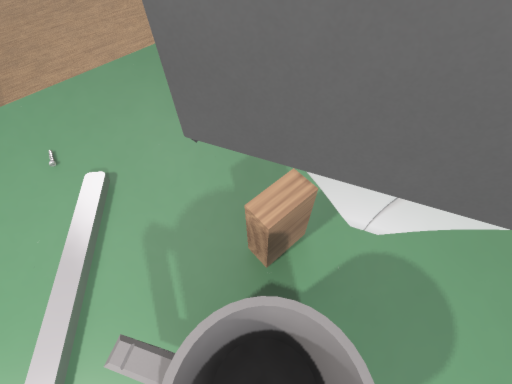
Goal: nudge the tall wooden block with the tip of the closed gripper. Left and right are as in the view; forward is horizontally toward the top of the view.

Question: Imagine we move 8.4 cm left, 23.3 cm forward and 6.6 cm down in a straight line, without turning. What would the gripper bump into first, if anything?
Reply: Nothing
